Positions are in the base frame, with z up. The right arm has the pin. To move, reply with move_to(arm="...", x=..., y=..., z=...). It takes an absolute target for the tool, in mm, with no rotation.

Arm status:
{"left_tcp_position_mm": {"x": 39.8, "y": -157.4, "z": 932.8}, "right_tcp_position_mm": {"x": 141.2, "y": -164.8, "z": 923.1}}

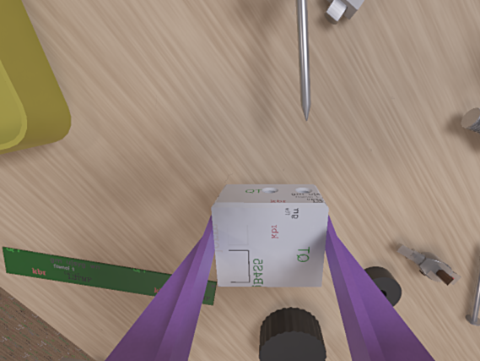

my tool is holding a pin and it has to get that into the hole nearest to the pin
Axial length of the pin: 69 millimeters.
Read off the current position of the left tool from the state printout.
{"x": 39.8, "y": -157.4, "z": 932.8}
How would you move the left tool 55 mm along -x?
move_to(arm="left", x=-15.2, y=-157.4, z=932.8)
